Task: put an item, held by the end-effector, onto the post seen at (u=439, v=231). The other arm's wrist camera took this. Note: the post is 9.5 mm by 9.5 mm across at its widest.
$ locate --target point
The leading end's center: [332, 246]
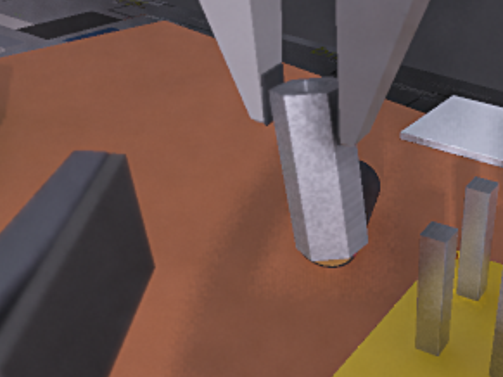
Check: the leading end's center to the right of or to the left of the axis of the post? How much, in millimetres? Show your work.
Leading end at [332, 246], post at [439, 231]
Gap along the axis ≈ 4.9 mm
Pushed straight on, it lands at [333, 260]
Its miss has a component of 105.4 px to the left
Scale that way ≈ 3.29 px/mm
Offset = 105.4 / 3.29 = 32.0 mm
Answer: Left, 32.0 mm
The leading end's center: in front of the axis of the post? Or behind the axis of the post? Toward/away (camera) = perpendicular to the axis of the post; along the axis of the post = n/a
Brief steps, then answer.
Leading end at [332, 246], post at [439, 231]
Gap along the axis ≈ 4.9 mm
Pushed straight on, it lands at [333, 260]
Its miss has a component of 30.1 px toward the viewer
Scale that way ≈ 1.82 px/mm
Offset = 30.1 / 1.82 = 16.5 mm
Answer: In front
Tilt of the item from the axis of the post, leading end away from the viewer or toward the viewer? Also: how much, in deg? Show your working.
Leading end at [332, 246]
30 mm back along its center line: [317, 146]
If it were straight, that would be at [328, 151]
The difference has a component of 6.6 px away from the viewer
At about 1.69 px/mm, that's 6.6 / 1.69 = 3.9 mm
Its back end leans asin(3.9 / 30) = 7° that way, so its leading end points toward the viewer
Answer: Toward, 7 degrees
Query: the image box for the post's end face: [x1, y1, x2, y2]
[419, 221, 458, 243]
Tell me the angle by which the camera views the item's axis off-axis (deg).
65 degrees
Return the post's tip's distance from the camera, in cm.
21.8 cm
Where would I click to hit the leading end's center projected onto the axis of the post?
[440, 218]
